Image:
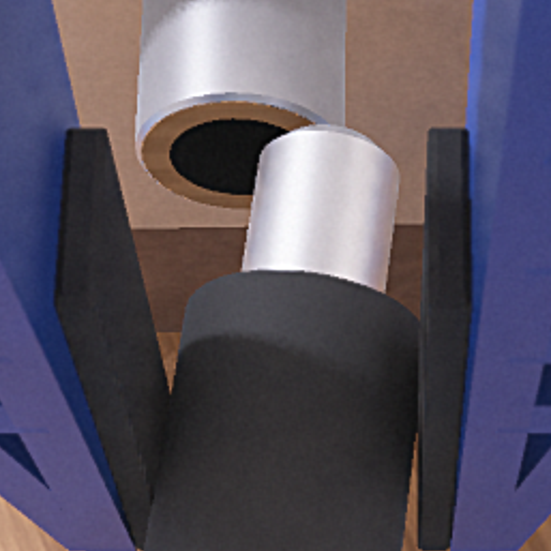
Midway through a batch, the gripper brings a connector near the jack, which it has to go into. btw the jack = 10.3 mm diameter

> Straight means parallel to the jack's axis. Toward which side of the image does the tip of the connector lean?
Right
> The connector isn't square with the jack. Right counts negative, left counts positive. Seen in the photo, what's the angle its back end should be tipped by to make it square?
-7°
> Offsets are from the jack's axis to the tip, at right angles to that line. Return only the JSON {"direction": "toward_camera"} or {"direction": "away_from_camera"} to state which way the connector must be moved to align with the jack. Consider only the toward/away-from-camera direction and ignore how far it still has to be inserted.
{"direction": "away_from_camera"}
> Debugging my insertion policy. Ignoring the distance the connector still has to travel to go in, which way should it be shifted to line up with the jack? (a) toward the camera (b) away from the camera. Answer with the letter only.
b
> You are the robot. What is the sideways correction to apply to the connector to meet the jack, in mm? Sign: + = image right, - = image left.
-7 mm
